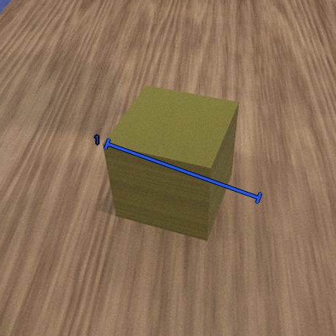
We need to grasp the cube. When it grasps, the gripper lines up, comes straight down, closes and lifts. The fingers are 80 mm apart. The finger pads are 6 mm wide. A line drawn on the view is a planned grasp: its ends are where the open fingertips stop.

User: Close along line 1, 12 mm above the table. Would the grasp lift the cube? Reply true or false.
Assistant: true
